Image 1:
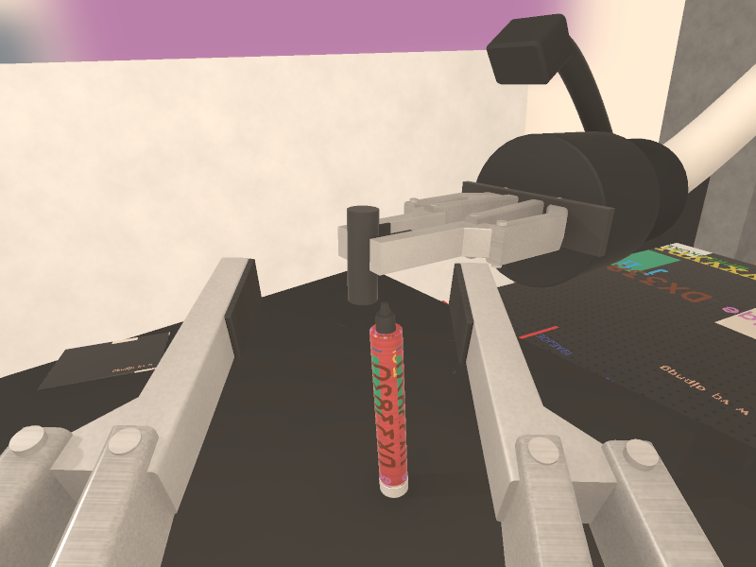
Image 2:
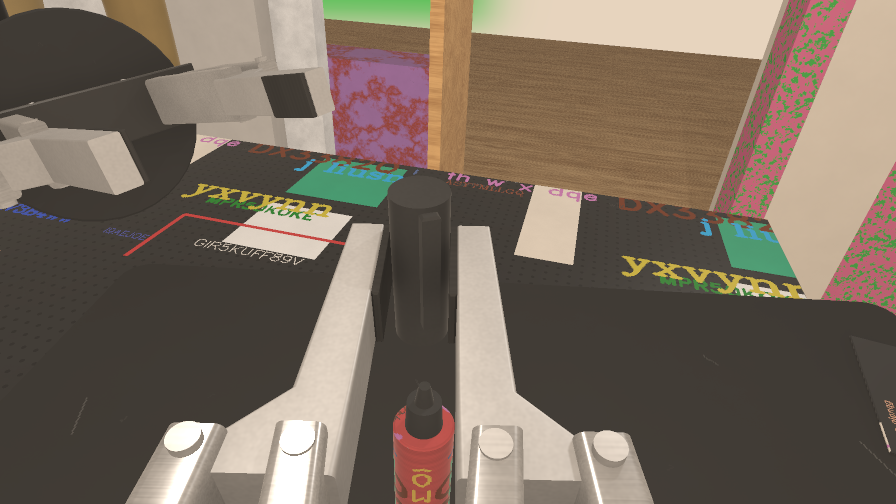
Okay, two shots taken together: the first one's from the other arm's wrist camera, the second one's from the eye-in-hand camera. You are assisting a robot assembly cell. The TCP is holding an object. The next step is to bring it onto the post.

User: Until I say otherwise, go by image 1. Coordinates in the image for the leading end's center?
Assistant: (362, 299)

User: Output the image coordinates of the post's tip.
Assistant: (384, 303)

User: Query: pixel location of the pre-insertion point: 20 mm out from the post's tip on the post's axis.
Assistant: (382, 261)

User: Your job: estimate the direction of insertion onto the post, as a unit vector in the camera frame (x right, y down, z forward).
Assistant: [0.05, 0.92, 0.40]

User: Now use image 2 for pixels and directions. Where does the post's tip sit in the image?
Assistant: (424, 385)

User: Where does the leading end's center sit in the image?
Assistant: (422, 327)

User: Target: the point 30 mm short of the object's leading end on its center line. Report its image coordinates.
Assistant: (420, 228)

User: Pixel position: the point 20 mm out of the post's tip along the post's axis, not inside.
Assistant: (425, 321)

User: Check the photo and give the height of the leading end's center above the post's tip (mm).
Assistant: 7 mm

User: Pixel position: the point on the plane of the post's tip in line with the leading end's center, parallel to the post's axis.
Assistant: (421, 347)

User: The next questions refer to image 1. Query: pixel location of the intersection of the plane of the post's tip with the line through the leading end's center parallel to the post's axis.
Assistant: (363, 313)

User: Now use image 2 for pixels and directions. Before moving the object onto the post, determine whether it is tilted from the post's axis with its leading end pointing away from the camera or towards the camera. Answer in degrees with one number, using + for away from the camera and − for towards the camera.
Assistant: 4

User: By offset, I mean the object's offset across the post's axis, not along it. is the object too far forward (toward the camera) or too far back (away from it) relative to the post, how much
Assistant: too far back, 13 mm

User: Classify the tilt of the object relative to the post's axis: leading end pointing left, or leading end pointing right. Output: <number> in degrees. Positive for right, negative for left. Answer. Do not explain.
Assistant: 1

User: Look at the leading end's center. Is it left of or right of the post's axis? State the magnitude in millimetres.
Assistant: left, 1 mm

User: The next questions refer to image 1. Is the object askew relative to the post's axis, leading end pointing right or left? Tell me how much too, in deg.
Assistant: left, 4 deg

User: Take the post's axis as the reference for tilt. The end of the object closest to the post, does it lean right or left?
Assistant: It leans left.

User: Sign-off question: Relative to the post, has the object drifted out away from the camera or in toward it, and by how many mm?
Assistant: In toward the camera, 9 mm

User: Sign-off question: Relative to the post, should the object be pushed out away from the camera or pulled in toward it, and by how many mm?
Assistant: Out away from the camera, 9 mm
